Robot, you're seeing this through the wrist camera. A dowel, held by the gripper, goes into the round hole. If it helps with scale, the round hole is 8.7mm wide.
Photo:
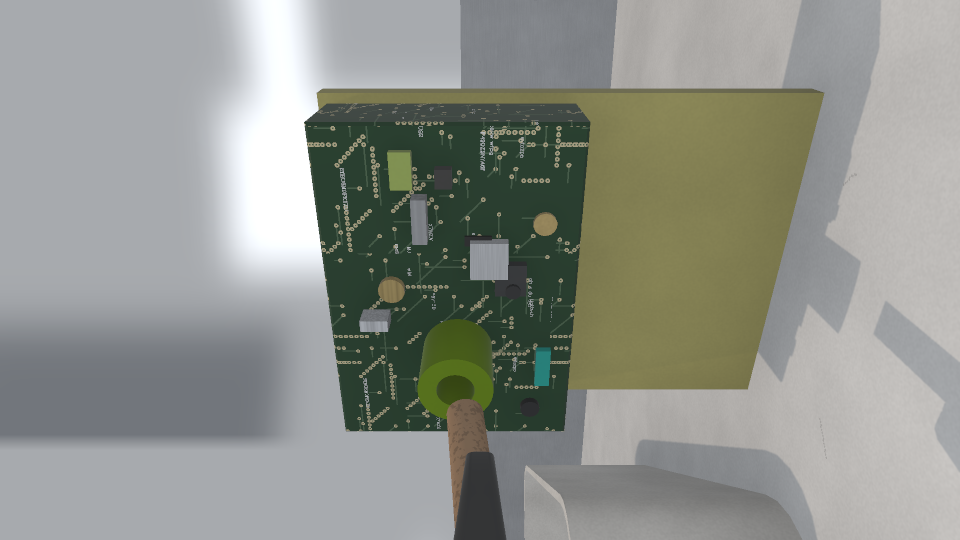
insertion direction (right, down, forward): [0.00, -0.45, 0.89]
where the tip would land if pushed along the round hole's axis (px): [465, 384]
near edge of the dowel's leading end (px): [465, 398]

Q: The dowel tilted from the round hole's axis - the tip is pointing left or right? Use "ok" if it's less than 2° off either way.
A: left

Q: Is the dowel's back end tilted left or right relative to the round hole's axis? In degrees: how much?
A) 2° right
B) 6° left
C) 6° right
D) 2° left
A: C
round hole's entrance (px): [455, 390]

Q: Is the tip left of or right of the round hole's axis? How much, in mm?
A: right, 2.3 mm

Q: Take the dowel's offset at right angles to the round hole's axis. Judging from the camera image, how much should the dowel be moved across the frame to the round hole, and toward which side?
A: 2.3 mm toward the left

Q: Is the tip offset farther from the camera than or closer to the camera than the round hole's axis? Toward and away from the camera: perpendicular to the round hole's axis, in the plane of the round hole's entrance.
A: closer

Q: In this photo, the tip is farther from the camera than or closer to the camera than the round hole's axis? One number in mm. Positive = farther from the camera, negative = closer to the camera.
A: -1.9
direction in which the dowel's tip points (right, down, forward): [-0.10, -0.45, 0.89]
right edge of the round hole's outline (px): [474, 391]
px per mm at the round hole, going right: 4.4
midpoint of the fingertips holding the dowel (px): [480, 490]
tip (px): [464, 413]
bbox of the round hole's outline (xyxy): [436, 375, 474, 405]
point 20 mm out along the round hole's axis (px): [451, 455]
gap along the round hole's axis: 9.8 mm
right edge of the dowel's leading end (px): [483, 412]
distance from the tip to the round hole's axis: 3.0 mm
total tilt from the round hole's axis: 6°
